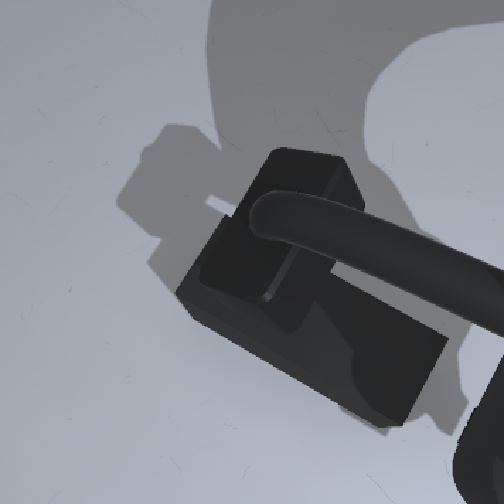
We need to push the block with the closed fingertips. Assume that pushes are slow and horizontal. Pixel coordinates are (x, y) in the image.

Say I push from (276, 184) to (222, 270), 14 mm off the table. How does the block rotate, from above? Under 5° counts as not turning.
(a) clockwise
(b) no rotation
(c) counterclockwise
c

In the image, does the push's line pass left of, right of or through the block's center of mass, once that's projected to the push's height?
Left of it

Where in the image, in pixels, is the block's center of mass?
(306, 327)

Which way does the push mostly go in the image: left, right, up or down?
down
